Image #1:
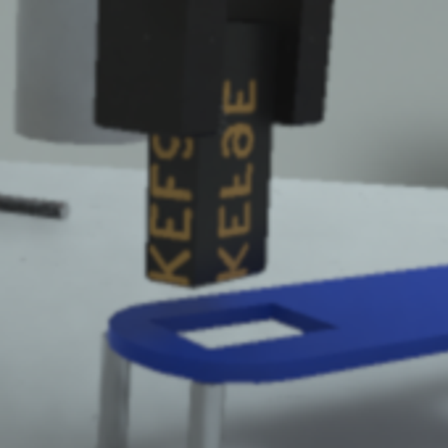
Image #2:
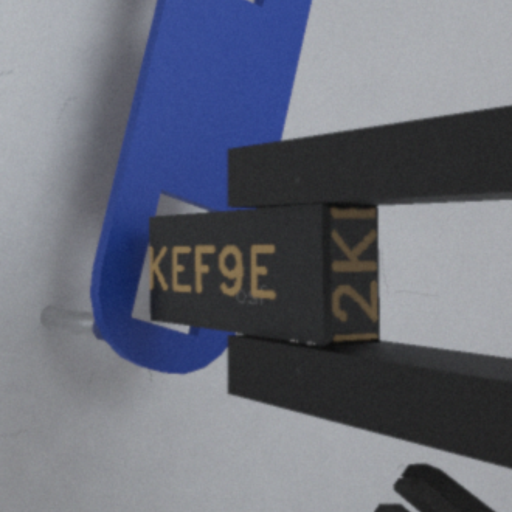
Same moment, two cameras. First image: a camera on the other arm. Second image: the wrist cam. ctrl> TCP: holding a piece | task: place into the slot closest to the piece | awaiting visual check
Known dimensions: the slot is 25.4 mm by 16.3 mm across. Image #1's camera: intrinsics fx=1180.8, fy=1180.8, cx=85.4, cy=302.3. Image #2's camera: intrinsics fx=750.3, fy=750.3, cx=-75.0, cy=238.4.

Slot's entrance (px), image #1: [243, 323]
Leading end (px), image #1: [206, 277]
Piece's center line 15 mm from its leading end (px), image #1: [210, 183]
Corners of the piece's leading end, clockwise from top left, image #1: [150, 281], [218, 267], [260, 274], [193, 289]
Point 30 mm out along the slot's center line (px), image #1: [257, 131]
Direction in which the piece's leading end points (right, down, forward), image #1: [-0.01, 0.98, 0.22]
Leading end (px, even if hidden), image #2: [170, 268]
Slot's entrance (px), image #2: [179, 263]
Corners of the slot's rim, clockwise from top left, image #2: [161, 189], [225, 213], [198, 336], [131, 317]
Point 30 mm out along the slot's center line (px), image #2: [307, 269]
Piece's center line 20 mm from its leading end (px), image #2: [248, 270]
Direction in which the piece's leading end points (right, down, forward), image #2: [-0.31, 0.02, 0.95]
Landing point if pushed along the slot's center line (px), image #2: [149, 266]
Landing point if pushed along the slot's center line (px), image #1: [204, 314]
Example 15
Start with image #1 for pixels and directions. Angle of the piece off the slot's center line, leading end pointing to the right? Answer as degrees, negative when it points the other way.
1.5
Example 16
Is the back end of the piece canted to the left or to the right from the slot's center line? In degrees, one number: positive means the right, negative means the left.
-1.5
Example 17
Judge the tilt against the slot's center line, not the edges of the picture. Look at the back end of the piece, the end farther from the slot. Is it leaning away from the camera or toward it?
Away
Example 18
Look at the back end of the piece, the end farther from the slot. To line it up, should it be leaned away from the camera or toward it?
Toward it
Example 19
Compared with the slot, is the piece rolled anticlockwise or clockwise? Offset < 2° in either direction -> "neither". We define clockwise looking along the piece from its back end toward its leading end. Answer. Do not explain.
Anticlockwise
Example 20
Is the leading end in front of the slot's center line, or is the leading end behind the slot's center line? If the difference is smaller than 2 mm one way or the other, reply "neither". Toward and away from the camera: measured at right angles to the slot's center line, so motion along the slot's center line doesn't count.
Behind
